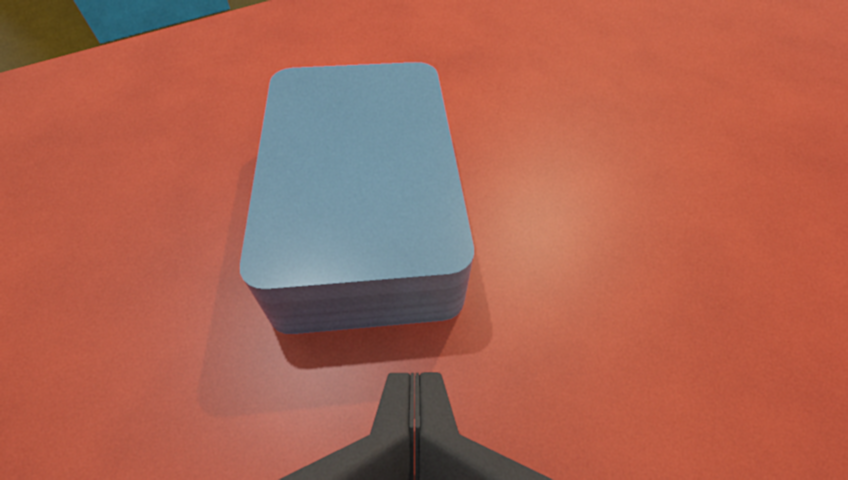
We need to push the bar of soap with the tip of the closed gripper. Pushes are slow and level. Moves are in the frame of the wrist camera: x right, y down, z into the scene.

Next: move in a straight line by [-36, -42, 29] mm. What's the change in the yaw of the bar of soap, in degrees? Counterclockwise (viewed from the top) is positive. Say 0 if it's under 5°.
-20

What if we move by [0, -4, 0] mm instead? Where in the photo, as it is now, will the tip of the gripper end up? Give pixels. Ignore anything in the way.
[414, 402]

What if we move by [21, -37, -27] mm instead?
[527, 273]

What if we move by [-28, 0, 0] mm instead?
[295, 418]

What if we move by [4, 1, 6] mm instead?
[431, 414]
